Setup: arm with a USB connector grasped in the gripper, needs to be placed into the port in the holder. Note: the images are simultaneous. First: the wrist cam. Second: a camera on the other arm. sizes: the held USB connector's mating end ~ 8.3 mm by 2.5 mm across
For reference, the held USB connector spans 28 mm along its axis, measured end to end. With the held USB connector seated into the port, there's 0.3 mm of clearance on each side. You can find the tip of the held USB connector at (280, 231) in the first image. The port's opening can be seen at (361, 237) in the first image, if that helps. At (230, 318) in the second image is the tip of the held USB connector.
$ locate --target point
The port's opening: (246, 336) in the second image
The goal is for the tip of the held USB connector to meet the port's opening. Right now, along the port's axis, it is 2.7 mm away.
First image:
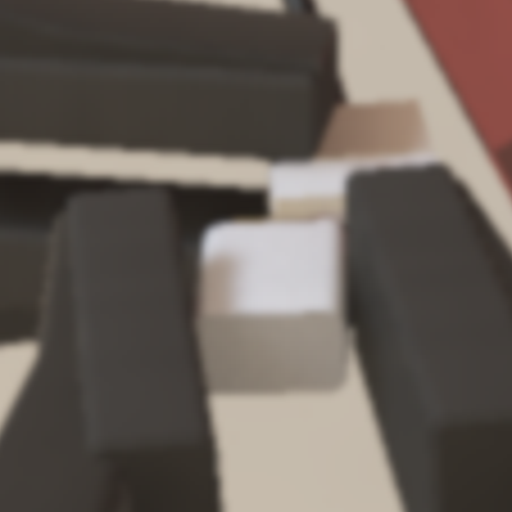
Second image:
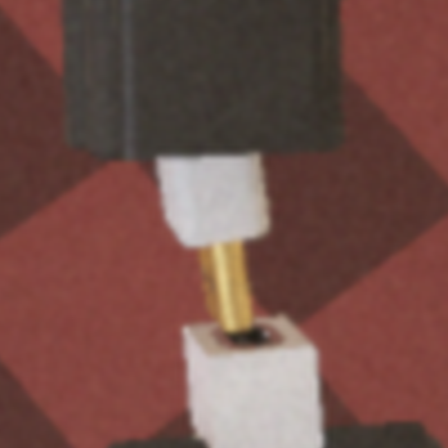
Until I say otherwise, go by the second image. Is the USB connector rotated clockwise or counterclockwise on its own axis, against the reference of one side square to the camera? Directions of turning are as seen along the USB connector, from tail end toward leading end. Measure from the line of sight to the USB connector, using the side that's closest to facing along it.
counterclockwise

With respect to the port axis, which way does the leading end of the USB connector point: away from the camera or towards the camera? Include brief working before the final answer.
If it were straight, the USB connector would be seen about 80° from end-on
It's seen about 75° from end-on
Its tail end leans 80 - 75 = 5° towards the camera, so its leading end points away from the camera
Answer: away

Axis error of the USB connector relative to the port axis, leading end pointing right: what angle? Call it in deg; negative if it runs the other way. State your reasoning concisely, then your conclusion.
Leading end at (230, 318)
10 mm back along its center line: (211, 188)
If it were straight, that would be at (219, 185)
The difference has a component of 7.7 px left
At about 13.8 px/mm, that's 7.7 / 13.8 = 0.6 mm
Its tail end leans asin(0.6 / 10) = 3° that way, so its leading end points right
Answer: 3

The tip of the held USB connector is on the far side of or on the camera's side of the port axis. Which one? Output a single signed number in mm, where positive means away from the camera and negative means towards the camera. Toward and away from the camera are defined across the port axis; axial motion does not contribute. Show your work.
The second image: leading end at (230, 318), port at (246, 336)
The first image: leading end at (280, 231), port at (361, 237)
Let g be the gap along the axis, d the offset away from the second image's camera, and s the offset to the right in the second image
s ≈ -1.1 mm
In the second image it looks 1.4 mm out along the axis: 0.98 g + 0.19 d = 1.4
In the first image it looks -6.2 mm across the axis (right is positive): 0.97 d - 0.26 s = -6.2
Solving: g = 2.7 mm, d = -6.7 mm
Answer: -6.7

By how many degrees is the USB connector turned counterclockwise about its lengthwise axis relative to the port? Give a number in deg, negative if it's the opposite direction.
0
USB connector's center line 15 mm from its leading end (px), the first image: (274, 292)
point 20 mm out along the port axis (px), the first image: (381, 334)
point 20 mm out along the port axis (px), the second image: (225, 79)
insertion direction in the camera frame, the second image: [0.12, 0.98, 0.16]
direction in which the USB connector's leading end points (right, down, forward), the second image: [0.18, 0.96, 0.22]
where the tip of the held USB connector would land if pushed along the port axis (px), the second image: (233, 354)
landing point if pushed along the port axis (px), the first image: (278, 219)

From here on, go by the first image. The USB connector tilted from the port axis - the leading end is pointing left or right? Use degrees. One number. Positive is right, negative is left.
3

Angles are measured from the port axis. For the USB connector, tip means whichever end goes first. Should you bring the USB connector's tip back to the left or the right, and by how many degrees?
The left, 3°
